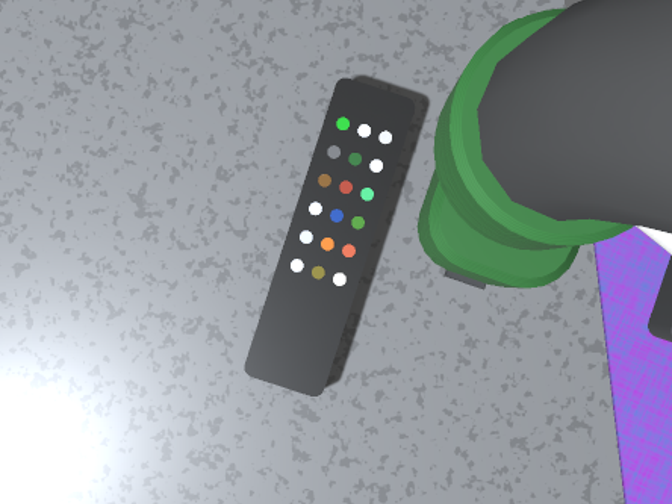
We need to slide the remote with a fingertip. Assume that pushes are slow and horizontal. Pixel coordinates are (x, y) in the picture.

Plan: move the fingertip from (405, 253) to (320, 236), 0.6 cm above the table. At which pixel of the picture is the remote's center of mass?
(330, 237)

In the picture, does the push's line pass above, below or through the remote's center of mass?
Through it

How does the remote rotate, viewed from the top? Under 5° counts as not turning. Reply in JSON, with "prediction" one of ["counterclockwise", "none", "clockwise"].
{"prediction": "none"}
